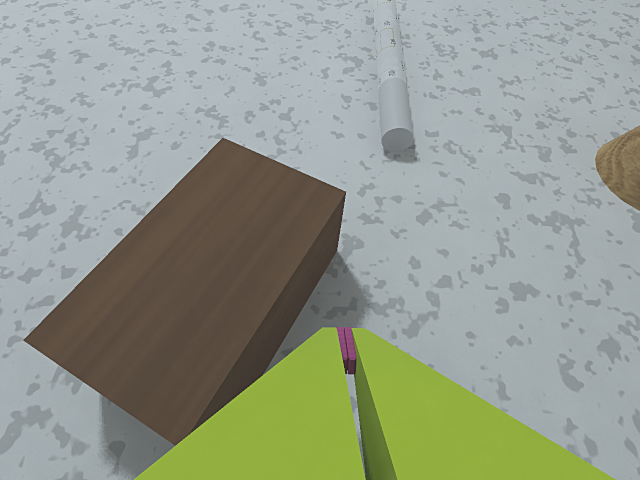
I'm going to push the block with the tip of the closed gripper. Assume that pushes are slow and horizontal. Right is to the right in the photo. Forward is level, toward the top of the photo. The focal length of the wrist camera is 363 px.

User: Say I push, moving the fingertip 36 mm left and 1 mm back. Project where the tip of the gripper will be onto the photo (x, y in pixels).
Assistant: [217, 336]

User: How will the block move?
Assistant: It slides, and turns clockwise by about 20° (seen from above).

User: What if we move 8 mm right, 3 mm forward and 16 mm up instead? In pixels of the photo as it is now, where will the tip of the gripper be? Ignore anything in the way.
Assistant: [380, 304]
